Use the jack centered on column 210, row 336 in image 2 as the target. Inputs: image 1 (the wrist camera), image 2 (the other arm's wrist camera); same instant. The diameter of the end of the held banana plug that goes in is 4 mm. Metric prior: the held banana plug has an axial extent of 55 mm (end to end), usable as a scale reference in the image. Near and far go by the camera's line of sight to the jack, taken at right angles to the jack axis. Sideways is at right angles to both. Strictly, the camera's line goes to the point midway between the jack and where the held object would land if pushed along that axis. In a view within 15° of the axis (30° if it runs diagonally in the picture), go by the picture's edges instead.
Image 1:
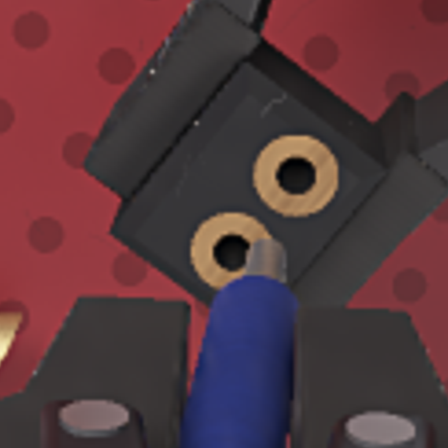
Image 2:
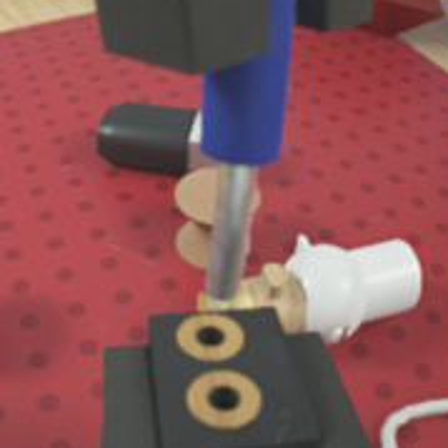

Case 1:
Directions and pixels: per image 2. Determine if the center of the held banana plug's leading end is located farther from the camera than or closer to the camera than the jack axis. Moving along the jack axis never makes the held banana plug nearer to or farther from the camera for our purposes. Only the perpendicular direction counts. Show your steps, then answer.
Image 2: tip at (221, 294), jack at (210, 336)
Image 1: tip at (267, 255), jack at (232, 252)
Let g be the gap along the axis, d the offset away from image 2's camera, and s the offset to the right in image 2
s ≈ 0.6 mm
In image 2 it looks 4.9 mm out along the axis: 0.73 g + 0.68 d = 4.9
In image 1 it looks 3.5 mm across the axis (right is positive): -0.7 d - 0.71 s = 3.5
Solving: g = 11.9 mm, d = -5.6 mm
Final answer: Closer

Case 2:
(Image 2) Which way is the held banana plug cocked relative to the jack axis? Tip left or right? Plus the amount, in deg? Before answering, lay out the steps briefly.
Tip at (221, 294)
20 mm back along its center line: (241, 129)
If it were straight, that would be at (235, 130)
The difference has a component of 6.0 px right
At about 10.15 px/mm, that's 6.0 / 10.15 = 0.6 mm
Its back end leans asin(0.6 / 20) = 2° that way, so its tip points left
Final answer: 2° left
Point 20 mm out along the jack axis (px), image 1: (222, 320)
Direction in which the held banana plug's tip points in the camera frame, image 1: [0.02, -0.30, 0.95]
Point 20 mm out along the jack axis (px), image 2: (224, 207)
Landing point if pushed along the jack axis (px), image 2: (210, 366)
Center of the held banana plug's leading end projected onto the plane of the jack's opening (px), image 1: (270, 219)

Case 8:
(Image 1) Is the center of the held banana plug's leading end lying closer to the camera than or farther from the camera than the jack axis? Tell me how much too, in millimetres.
4.3 mm closer
